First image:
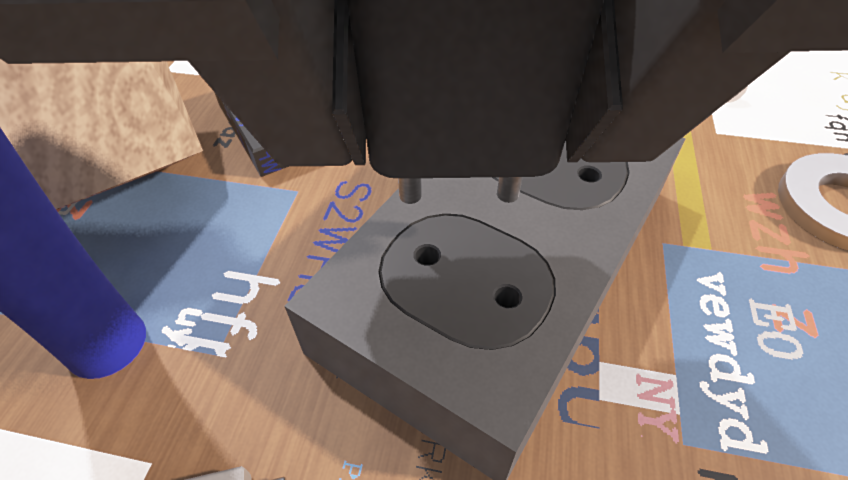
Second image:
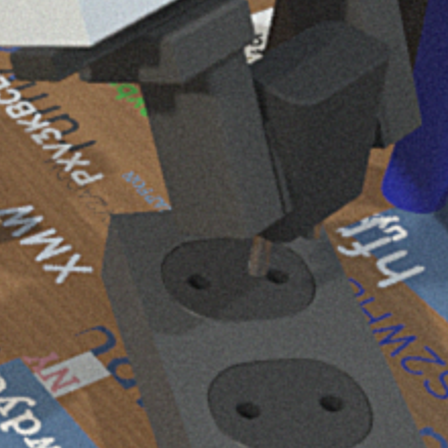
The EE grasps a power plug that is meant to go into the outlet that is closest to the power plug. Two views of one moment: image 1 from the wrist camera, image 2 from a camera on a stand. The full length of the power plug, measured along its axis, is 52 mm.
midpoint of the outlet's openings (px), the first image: [466, 274]
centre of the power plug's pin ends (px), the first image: [458, 196]
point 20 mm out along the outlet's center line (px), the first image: [471, 207]
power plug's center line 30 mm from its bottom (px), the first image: [467, 66]
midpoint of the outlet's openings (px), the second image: [238, 278]
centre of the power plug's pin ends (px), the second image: [283, 253]
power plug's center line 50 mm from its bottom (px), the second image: [316, 68]
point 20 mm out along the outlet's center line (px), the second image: [253, 214]
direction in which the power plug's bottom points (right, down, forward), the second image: [0.02, 0.73, 0.68]
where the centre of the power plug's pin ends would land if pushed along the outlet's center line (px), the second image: [272, 296]
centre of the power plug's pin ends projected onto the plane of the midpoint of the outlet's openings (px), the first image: [456, 239]

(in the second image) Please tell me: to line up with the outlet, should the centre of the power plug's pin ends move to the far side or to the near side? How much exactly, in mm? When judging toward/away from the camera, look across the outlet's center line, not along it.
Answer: far side, 3 mm

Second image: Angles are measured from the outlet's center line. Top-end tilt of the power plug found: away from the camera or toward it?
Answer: The top end is tilted 2° away from the camera.

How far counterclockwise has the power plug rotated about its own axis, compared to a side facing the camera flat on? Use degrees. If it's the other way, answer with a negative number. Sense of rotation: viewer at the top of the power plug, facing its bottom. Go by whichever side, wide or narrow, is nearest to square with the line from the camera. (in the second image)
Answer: -33

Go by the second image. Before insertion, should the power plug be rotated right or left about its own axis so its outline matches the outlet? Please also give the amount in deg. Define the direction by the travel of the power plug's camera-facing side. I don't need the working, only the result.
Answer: left, 34°

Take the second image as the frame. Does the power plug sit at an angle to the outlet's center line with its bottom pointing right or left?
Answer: right

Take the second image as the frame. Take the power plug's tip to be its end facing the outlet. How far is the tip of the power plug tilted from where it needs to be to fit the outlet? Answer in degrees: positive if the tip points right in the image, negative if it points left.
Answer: +3°

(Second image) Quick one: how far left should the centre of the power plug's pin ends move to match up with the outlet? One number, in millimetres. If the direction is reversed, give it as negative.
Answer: +9

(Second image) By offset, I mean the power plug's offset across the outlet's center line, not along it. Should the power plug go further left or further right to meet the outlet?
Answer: left

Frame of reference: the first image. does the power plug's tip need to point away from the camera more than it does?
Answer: no

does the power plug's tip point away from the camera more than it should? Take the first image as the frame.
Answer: yes
